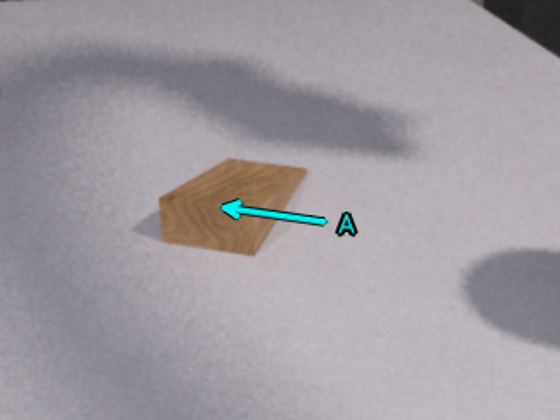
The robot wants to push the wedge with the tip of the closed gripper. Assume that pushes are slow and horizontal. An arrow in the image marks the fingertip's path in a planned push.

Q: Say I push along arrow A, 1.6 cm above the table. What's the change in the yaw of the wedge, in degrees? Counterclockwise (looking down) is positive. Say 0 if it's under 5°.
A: -25

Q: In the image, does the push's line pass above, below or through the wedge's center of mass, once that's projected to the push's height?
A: Below it

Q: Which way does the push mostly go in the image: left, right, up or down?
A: left

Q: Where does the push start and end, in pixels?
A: From (323, 221) to (224, 207)
